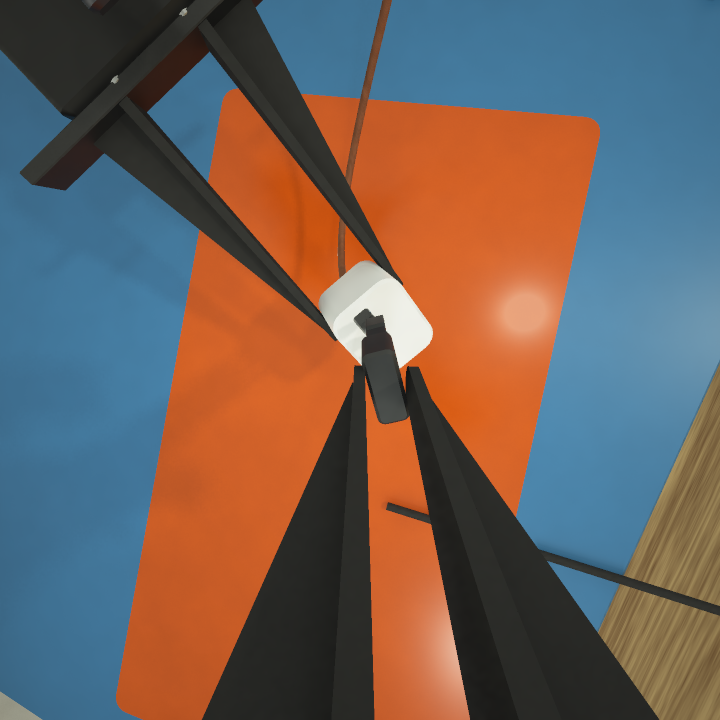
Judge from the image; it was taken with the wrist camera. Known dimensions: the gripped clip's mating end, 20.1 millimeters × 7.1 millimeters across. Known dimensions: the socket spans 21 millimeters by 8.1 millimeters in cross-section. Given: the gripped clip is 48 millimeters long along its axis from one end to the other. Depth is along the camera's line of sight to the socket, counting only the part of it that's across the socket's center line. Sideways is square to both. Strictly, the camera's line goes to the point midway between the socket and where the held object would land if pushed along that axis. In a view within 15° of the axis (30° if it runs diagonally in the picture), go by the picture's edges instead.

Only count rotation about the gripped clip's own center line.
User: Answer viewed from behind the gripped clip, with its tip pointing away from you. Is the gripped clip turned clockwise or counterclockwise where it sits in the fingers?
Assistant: counterclockwise
